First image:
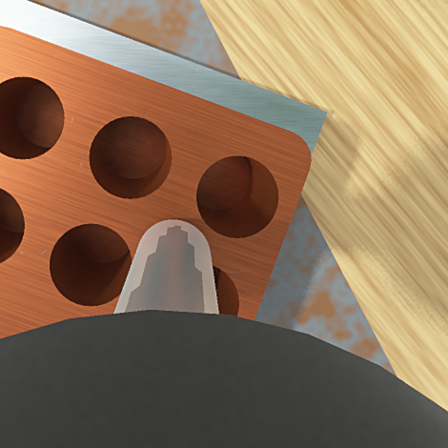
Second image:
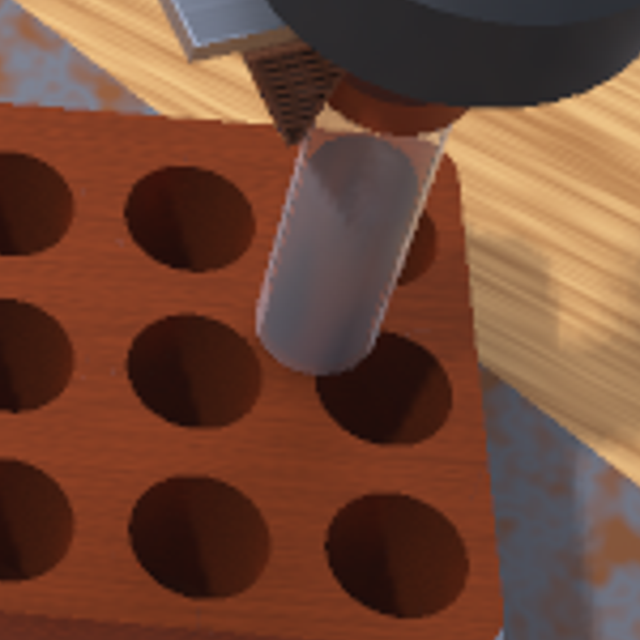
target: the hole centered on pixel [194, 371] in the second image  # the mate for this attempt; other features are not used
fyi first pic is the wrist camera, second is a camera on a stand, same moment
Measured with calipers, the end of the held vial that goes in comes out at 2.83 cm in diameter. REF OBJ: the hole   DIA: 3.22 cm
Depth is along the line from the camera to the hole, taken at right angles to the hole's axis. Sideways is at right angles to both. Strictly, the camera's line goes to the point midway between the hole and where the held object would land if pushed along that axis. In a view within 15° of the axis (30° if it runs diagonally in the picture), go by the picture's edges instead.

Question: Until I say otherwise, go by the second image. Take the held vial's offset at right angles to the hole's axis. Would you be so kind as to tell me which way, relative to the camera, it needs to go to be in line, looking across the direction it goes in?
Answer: Toward the camera
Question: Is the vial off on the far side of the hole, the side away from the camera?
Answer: Yes
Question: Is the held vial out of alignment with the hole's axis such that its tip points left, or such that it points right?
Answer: Right
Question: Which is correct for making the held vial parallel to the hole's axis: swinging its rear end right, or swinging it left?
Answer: Right
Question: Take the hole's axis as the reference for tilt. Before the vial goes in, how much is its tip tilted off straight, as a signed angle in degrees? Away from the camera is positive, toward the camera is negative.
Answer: +3°
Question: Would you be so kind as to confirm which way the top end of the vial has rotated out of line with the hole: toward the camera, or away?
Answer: Toward
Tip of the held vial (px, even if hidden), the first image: [173, 255]
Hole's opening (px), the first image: [90, 264]
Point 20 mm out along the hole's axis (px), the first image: [84, 284]
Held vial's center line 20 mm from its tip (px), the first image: [171, 274]
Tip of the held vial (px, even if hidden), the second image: [314, 326]
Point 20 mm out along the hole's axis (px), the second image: [212, 325]
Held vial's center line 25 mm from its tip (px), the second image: [332, 270]
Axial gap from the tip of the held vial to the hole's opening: 1 mm
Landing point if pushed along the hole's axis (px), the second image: [313, 329]
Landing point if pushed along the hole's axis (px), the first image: [173, 254]
